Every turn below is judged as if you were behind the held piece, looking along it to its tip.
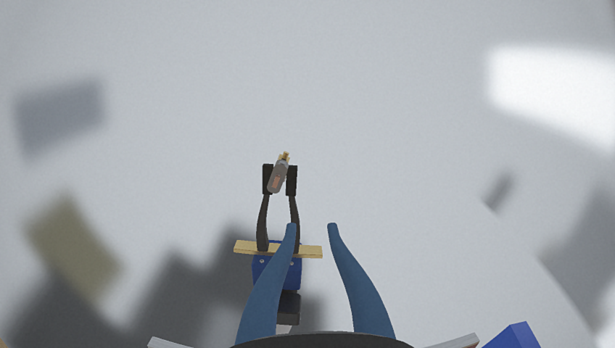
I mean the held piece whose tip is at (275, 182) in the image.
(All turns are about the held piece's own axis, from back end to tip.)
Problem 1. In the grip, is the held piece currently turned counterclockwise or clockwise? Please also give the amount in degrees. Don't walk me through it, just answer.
counterclockwise, 18 degrees

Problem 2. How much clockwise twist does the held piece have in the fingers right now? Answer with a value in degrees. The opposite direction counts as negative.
-18
